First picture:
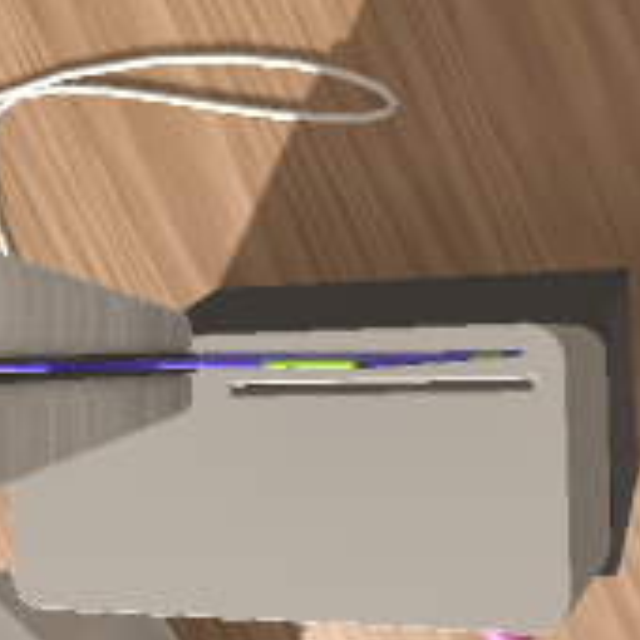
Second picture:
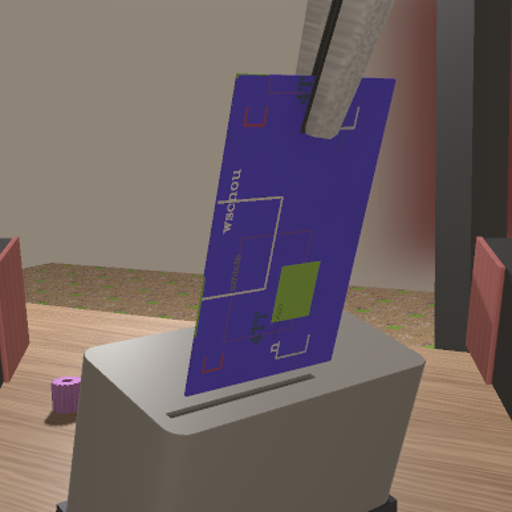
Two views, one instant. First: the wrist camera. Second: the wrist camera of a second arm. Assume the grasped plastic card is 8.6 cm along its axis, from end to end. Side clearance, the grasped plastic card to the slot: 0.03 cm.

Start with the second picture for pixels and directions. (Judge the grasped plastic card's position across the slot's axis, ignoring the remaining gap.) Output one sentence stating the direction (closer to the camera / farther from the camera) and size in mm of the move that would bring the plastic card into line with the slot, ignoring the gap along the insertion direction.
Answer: Move it 4 mm farther from the camera.
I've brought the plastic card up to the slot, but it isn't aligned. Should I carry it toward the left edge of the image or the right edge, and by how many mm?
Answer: The left edge, 4 mm
